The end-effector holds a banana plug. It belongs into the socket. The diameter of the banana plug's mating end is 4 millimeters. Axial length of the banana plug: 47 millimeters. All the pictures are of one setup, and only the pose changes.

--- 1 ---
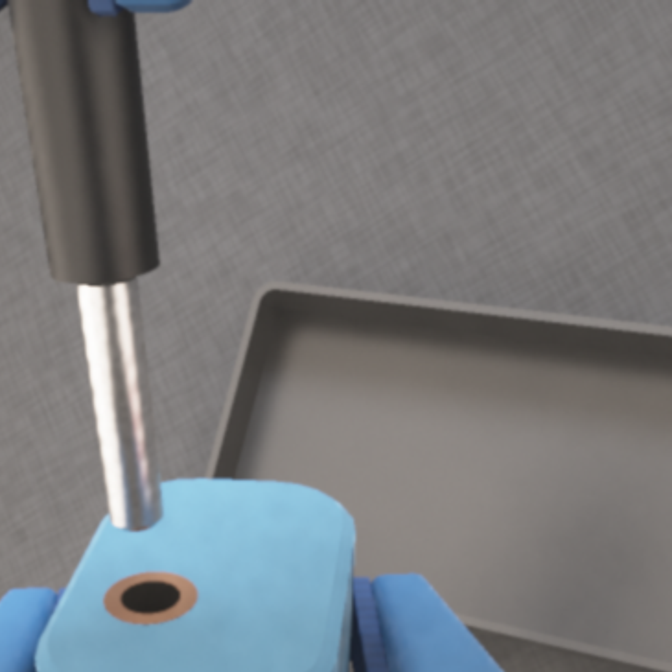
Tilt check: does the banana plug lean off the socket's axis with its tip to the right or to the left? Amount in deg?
1° right

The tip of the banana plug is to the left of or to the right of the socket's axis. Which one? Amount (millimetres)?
0 mm

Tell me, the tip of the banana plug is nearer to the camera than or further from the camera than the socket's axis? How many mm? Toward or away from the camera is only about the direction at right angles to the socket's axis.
1 mm further

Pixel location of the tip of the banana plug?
(138,523)

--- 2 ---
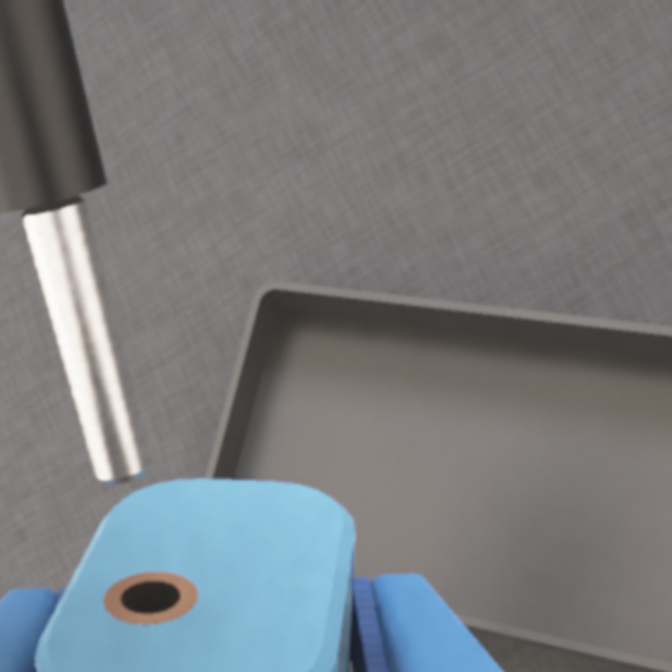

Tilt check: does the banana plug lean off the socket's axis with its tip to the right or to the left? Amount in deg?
8° right

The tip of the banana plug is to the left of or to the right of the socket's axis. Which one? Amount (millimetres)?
1 mm left

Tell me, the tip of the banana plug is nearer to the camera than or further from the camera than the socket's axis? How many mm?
1 mm nearer

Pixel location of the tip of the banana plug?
(124,475)

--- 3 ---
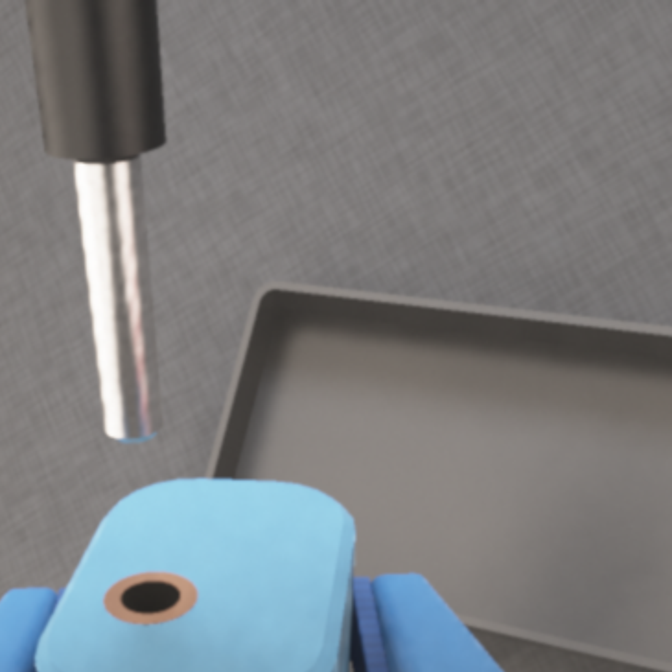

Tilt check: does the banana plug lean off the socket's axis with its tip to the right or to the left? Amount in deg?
0°

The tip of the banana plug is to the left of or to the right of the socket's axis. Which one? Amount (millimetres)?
0 mm

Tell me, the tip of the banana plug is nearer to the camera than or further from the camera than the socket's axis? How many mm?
0 mm

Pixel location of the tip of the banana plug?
(134,434)

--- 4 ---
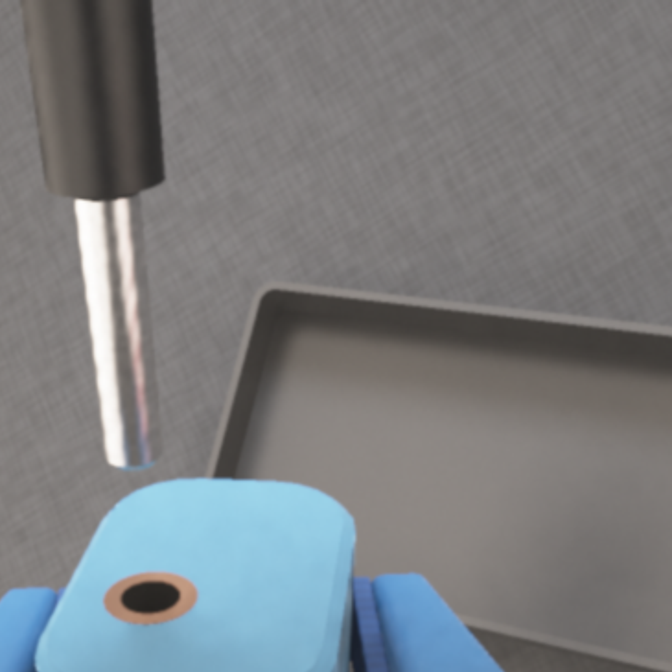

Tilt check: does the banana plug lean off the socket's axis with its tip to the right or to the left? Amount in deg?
0°

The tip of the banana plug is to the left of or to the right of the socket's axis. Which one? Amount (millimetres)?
0 mm

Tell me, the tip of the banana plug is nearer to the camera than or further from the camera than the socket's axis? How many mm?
0 mm

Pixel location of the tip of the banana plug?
(135,461)

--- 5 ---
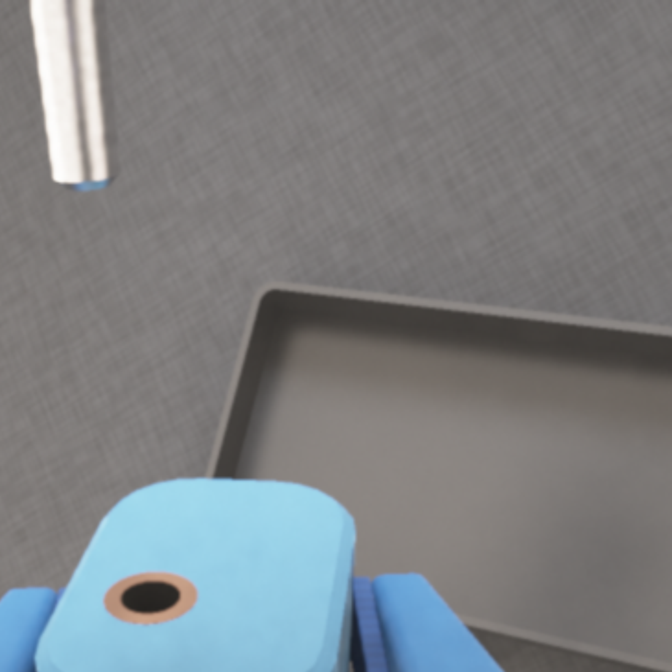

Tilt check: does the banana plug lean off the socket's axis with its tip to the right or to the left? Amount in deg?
0°

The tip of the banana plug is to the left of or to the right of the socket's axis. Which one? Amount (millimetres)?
1 mm left

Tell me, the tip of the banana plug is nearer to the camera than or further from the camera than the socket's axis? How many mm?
1 mm nearer

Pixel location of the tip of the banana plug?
(87,184)

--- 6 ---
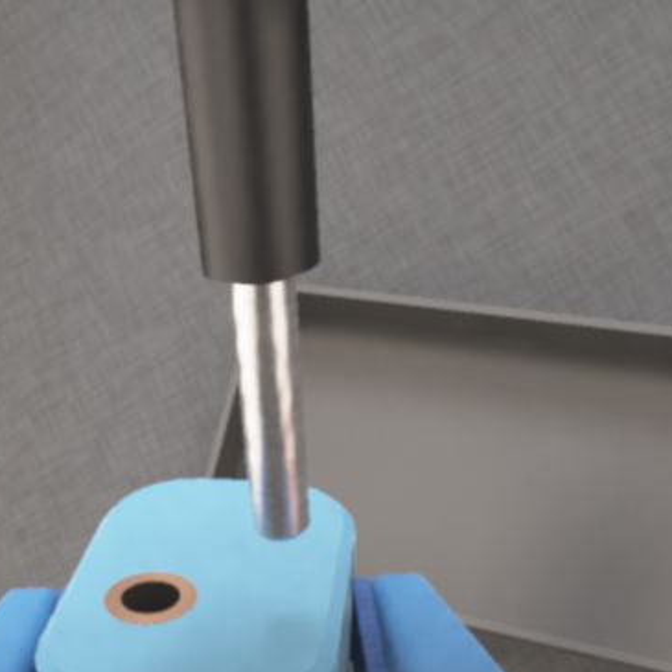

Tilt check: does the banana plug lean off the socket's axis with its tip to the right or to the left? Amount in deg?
3° right

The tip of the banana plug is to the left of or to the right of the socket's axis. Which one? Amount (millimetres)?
10 mm right

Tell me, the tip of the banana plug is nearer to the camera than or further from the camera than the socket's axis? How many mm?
3 mm nearer

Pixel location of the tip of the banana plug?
(281,531)

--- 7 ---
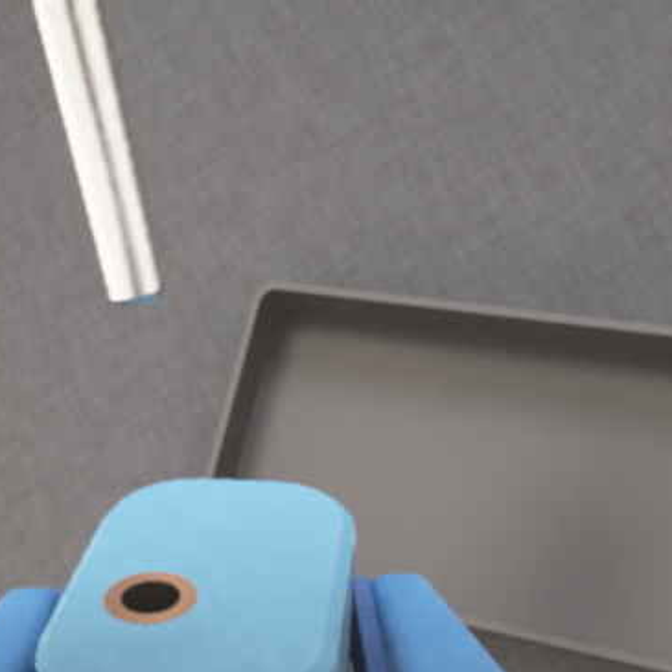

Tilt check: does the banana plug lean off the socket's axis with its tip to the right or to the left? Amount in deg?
9° right

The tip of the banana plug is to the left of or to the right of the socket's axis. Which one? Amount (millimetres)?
1 mm right

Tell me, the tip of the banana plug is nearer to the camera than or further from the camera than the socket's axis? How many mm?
2 mm further

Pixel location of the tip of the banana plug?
(140,299)

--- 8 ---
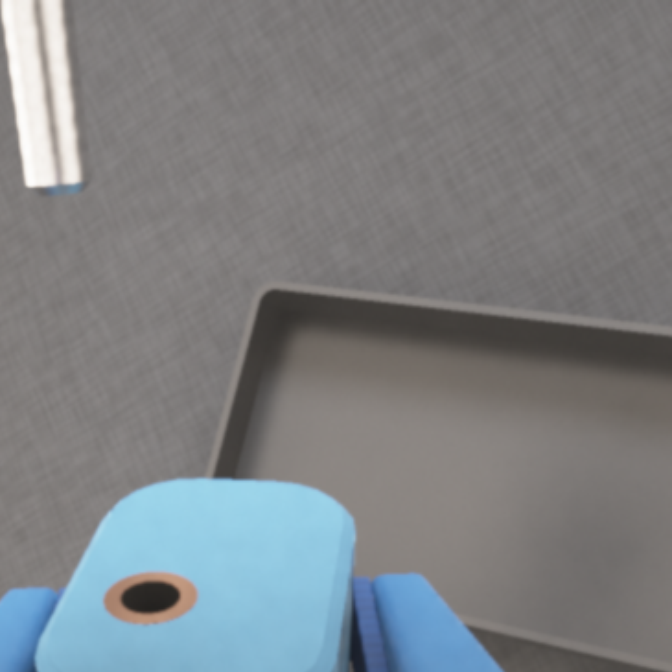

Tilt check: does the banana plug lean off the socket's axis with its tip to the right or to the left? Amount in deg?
0°

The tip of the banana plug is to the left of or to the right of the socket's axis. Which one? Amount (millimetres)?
3 mm left

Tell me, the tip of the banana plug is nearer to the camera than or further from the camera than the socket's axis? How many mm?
1 mm further

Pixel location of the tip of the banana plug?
(60,193)
